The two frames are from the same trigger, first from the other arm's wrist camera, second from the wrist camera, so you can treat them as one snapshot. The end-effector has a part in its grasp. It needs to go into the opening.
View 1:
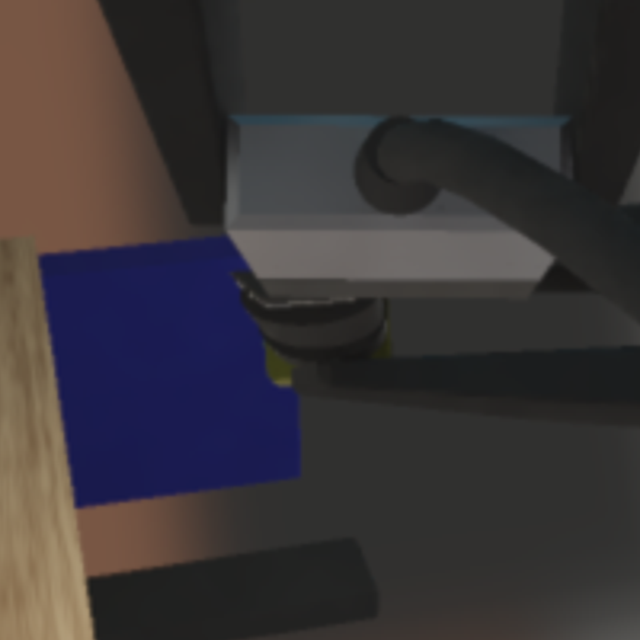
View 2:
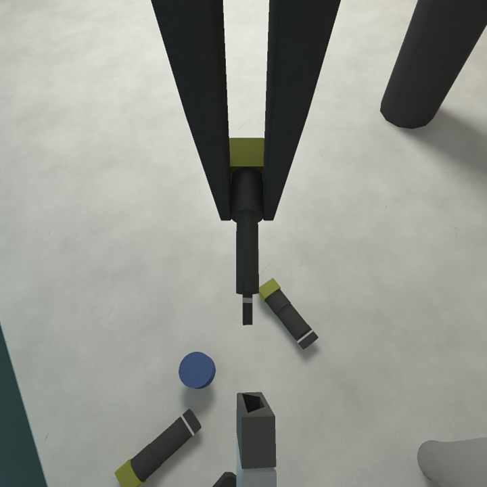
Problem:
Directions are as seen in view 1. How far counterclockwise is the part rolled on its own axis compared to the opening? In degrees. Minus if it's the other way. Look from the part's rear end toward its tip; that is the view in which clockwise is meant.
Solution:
-5
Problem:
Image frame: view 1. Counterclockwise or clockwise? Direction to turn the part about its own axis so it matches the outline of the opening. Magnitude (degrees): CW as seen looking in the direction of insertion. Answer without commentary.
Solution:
Counterclockwise, 5 deg
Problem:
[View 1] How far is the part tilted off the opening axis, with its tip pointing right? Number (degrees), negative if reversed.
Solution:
0
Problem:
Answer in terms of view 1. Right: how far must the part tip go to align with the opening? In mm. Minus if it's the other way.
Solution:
10
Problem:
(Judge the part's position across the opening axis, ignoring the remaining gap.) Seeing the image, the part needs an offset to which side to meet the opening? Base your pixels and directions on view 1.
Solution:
The right
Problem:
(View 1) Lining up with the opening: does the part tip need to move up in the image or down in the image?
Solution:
Down
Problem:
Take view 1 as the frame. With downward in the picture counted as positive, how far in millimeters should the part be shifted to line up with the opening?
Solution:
+1 mm
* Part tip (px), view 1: [304, 279]
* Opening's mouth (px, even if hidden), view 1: [398, 255]
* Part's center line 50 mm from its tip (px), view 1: [327, 331]
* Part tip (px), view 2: [247, 324]
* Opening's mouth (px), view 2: [253, 401]
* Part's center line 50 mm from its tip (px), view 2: [247, 177]
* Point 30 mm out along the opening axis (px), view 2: [252, 289]
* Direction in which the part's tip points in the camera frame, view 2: [0.01, 0.97, -0.23]
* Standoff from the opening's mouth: 20 mm
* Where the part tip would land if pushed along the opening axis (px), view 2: [248, 393]
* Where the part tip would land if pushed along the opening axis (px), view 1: [290, 248]
